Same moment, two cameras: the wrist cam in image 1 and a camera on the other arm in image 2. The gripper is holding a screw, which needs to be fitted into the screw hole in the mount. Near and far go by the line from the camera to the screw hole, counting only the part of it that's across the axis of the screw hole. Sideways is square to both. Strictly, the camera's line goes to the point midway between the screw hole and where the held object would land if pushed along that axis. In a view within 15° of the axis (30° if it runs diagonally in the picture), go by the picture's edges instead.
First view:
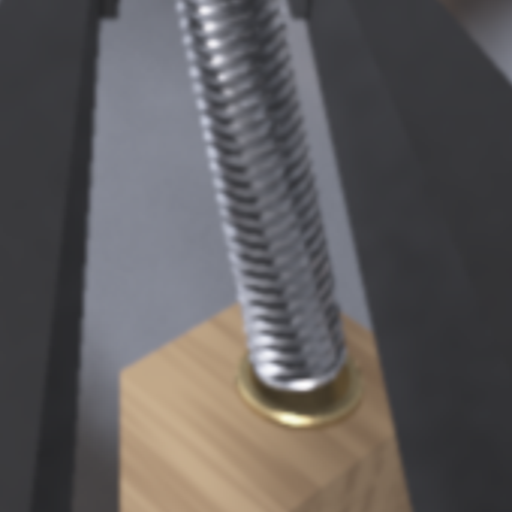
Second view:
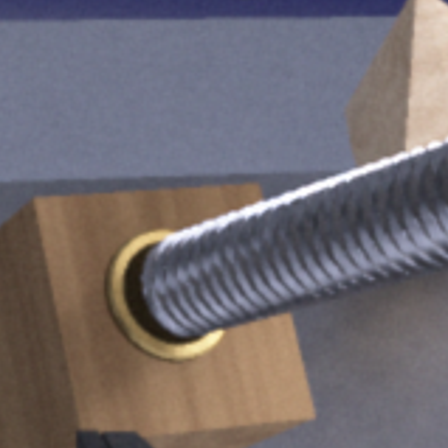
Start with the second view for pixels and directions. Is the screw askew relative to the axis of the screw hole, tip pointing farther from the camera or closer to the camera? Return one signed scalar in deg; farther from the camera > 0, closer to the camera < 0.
-6
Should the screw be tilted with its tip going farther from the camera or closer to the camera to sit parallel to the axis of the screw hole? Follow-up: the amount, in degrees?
6° farther
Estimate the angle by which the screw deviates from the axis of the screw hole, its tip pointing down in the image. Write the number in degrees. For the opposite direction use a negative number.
-10
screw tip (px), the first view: (299, 357)
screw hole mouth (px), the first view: (299, 373)
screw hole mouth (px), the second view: (172, 292)
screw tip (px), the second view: (181, 287)
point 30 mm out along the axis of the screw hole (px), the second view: (311, 204)
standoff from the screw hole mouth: 2 mm
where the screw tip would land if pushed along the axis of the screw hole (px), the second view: (172, 292)
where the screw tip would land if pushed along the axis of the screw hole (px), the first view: (299, 373)
